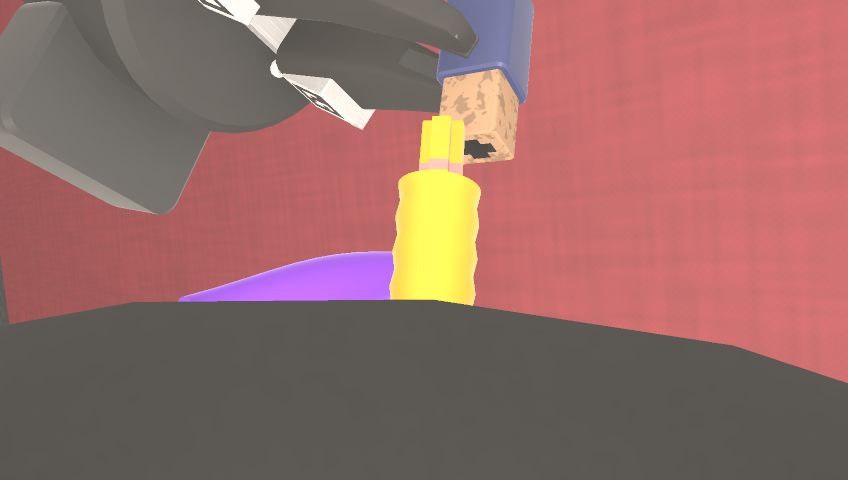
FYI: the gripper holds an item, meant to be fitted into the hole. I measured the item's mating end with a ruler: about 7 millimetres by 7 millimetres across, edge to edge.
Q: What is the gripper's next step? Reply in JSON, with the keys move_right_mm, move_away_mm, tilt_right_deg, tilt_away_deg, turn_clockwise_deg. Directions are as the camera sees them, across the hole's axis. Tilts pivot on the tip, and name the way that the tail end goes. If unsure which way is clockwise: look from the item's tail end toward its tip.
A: {"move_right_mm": 6.1, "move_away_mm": 10.5, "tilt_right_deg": -3, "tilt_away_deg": -5, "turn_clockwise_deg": -18}
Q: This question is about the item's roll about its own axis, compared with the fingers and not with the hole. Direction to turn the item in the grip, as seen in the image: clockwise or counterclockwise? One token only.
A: clockwise
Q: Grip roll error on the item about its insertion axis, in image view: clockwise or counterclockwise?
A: counterclockwise
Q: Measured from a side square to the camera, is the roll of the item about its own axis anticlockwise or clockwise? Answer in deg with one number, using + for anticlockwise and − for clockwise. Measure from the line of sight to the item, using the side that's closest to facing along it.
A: 9
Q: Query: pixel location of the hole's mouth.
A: [475, 149]
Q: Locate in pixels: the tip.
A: [444, 124]
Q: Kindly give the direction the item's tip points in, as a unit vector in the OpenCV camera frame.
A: [0.07, -0.97, 0.24]
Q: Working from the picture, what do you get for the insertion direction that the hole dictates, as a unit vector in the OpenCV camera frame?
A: [0.12, -0.94, 0.31]
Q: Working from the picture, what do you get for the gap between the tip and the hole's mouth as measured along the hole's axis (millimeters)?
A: 1.3 mm
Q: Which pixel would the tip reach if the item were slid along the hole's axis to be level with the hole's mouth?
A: [445, 117]
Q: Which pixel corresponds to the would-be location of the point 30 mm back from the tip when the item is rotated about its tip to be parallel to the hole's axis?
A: [422, 294]
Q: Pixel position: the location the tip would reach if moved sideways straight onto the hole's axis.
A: [474, 155]
